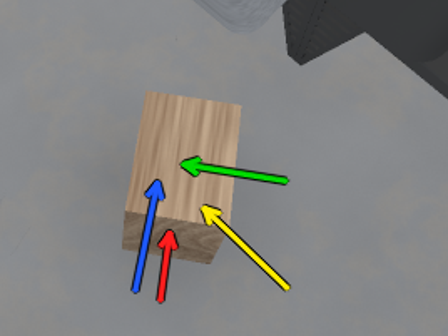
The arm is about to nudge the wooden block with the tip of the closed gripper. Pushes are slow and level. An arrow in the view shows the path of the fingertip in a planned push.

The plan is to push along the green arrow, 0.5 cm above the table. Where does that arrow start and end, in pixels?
From (285, 180) to (184, 164)

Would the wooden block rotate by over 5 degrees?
Yes.
